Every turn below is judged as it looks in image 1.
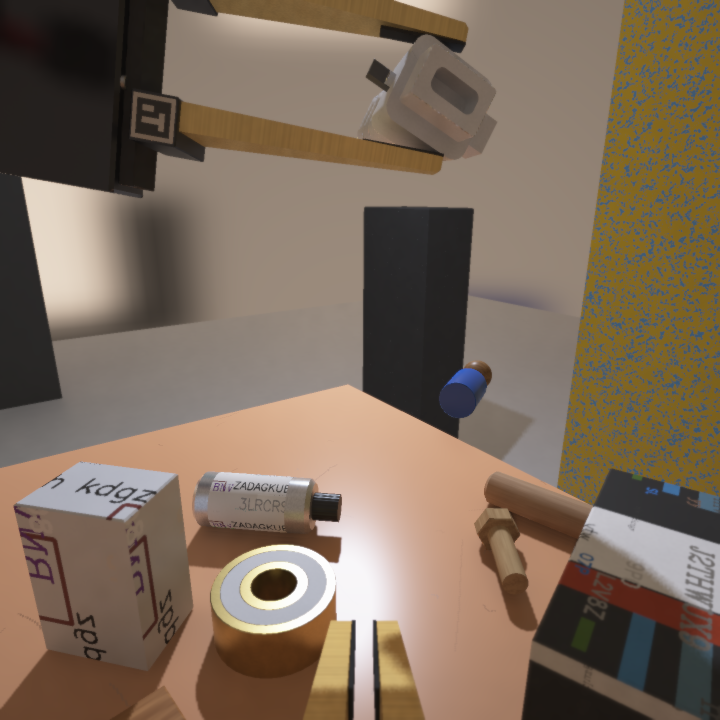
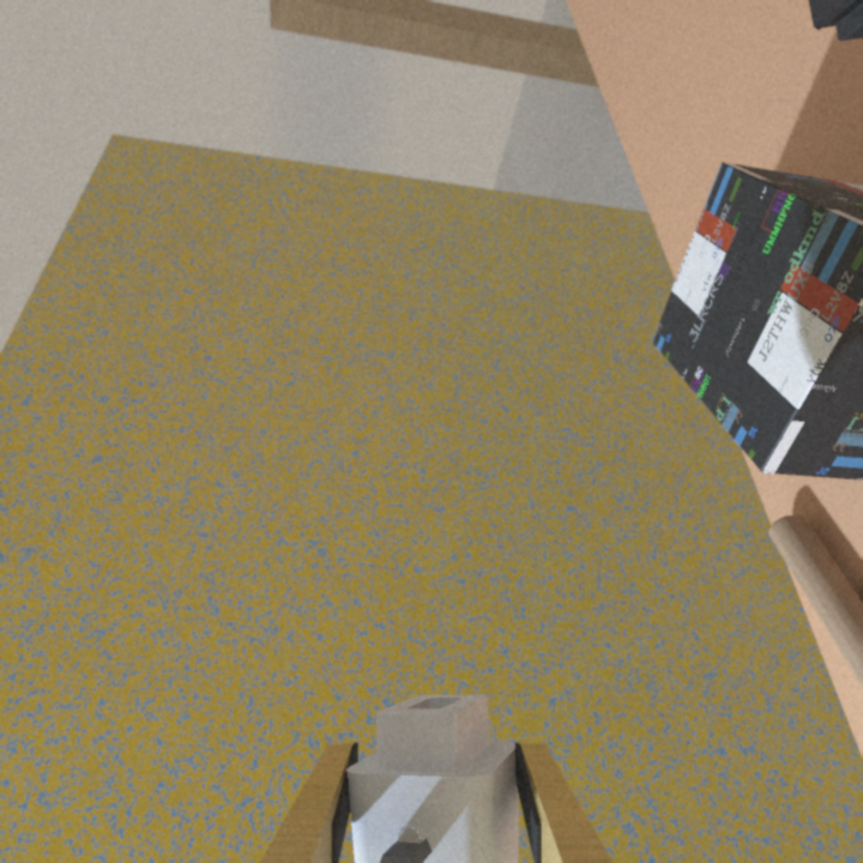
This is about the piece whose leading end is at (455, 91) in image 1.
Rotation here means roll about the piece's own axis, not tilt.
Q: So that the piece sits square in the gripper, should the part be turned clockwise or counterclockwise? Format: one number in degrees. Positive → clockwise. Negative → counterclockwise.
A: -18

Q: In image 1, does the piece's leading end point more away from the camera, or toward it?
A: toward
